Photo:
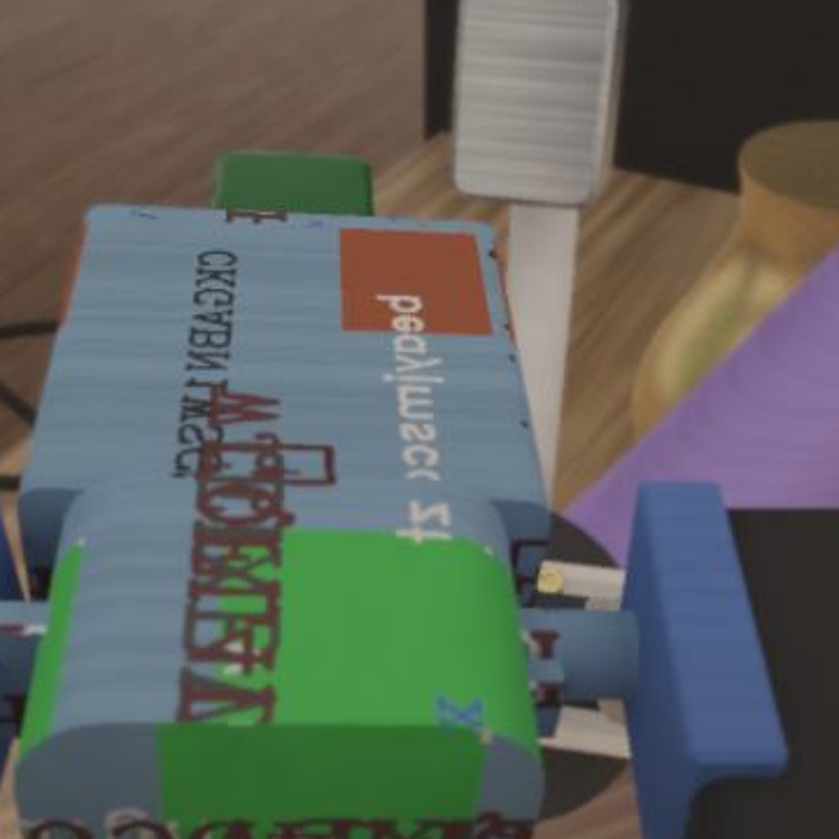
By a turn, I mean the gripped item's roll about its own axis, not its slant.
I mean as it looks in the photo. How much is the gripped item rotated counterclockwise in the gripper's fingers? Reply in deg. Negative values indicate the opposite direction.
-5
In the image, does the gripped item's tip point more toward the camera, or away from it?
Away
